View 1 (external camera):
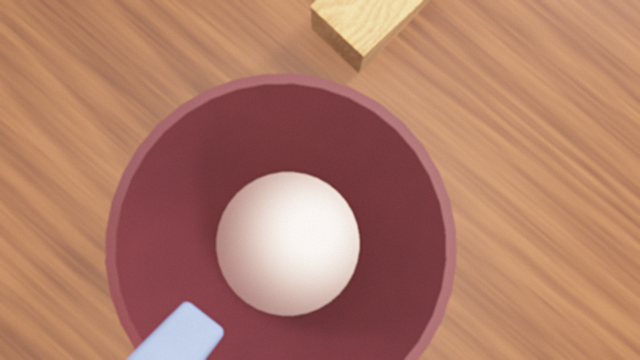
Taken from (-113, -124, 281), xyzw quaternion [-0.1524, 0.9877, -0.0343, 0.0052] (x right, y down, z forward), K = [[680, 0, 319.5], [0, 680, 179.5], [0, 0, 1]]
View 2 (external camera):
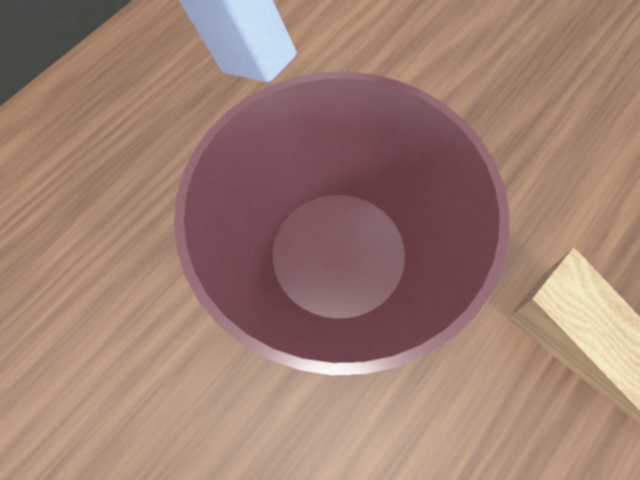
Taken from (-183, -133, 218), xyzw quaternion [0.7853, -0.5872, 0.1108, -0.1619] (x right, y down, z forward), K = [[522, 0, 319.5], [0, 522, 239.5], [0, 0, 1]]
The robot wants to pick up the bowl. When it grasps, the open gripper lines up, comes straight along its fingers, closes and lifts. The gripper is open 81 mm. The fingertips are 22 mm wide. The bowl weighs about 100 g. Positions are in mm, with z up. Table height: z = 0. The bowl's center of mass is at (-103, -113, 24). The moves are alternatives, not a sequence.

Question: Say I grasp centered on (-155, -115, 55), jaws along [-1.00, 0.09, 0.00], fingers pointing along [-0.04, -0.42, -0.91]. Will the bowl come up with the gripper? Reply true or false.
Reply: false

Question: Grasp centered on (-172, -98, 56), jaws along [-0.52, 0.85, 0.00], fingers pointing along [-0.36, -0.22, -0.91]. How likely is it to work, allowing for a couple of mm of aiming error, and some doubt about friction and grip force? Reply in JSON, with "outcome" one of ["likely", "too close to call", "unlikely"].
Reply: {"outcome": "unlikely"}
